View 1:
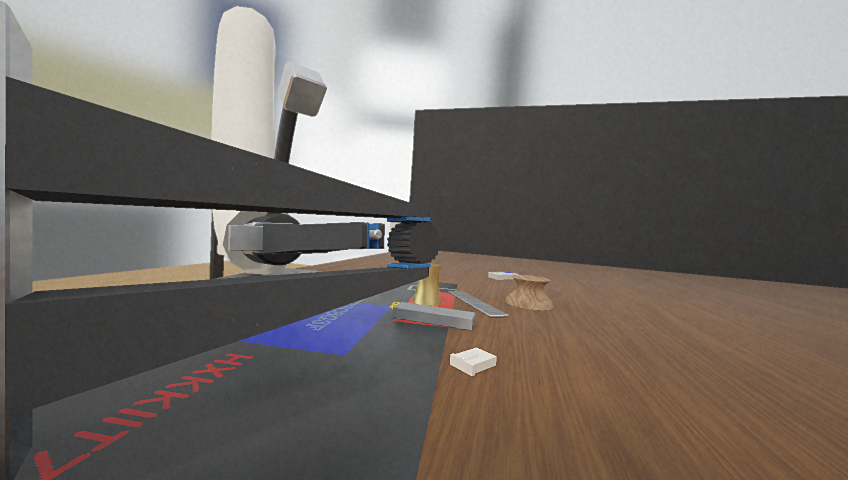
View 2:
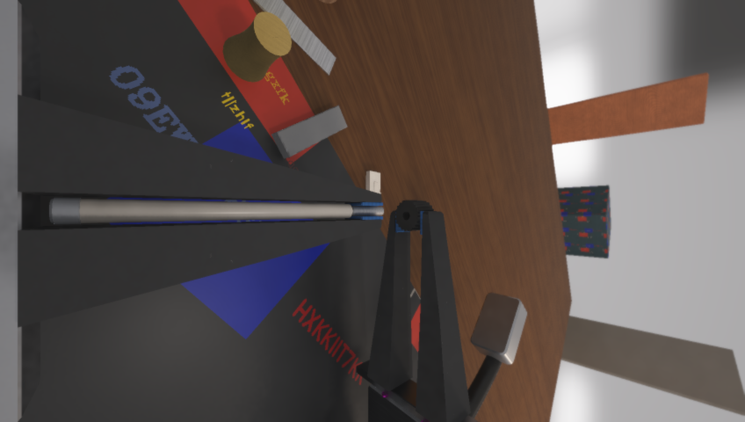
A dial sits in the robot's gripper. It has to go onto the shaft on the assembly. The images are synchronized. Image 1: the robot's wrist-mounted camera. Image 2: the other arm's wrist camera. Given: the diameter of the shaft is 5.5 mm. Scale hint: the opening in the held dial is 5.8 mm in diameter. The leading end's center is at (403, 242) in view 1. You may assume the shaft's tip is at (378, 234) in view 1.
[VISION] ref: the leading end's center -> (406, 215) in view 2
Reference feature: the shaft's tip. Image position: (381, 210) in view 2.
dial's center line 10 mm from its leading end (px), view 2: (416, 215)
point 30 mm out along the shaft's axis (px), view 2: (416, 210)
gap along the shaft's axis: 26 mm

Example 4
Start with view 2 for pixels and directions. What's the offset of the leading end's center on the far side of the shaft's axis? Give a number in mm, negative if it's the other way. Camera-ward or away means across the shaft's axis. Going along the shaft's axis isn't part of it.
5

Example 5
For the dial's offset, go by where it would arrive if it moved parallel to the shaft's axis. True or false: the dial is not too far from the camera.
False
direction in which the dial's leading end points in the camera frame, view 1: [-0.67, 0.01, 0.74]

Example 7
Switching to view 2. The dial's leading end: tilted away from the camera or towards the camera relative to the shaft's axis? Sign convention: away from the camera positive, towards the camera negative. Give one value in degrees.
0
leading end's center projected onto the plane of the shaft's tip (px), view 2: (375, 216)
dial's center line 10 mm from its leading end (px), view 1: (416, 242)
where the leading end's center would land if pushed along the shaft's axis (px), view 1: (374, 242)
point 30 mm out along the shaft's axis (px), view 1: (413, 232)

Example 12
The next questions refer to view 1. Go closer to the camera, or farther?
Farther.

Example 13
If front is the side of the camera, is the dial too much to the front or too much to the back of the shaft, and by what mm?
Too much to the front, 3 mm.

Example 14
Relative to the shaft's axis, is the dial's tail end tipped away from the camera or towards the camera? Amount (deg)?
0°
